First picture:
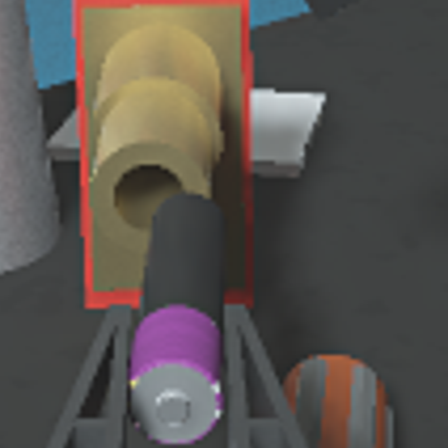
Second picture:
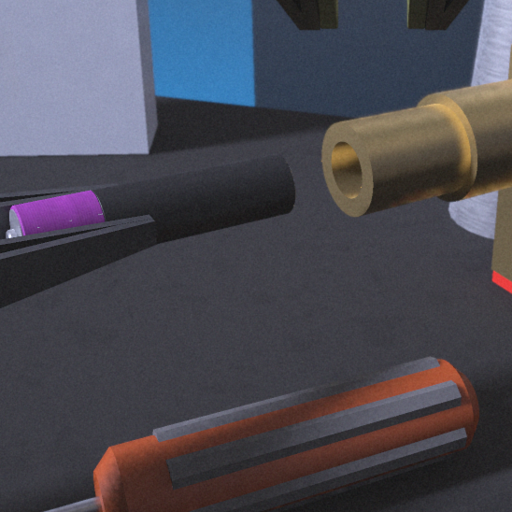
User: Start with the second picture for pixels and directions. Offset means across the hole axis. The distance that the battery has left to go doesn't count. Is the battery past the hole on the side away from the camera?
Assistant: No
